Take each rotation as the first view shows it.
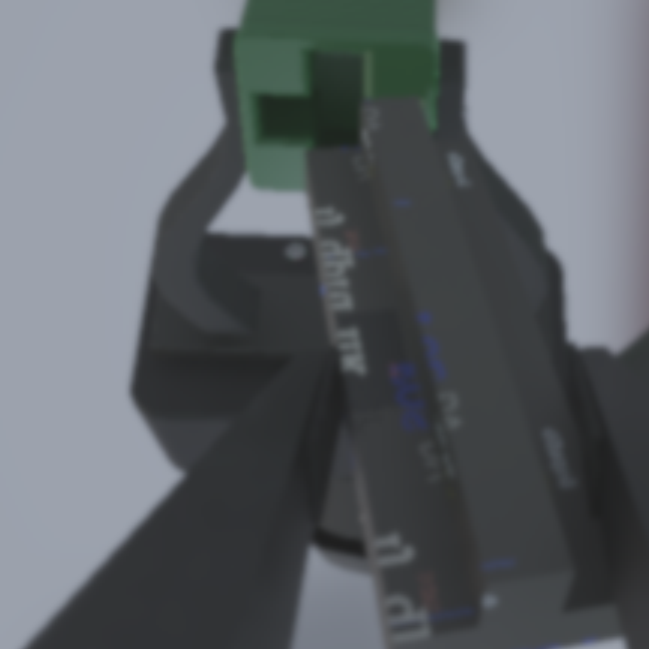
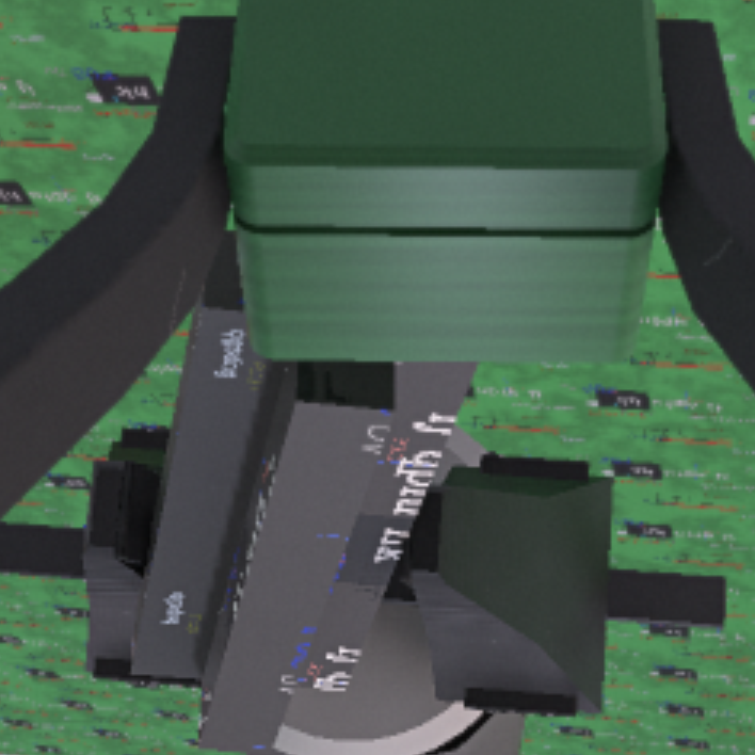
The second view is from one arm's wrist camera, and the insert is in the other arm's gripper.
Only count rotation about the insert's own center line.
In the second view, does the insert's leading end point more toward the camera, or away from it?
Toward
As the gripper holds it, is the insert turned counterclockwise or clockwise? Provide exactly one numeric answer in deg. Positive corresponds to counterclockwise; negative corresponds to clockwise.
-5
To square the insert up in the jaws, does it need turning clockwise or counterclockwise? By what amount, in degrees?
Counterclockwise, 5 degrees
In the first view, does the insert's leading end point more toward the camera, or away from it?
Away
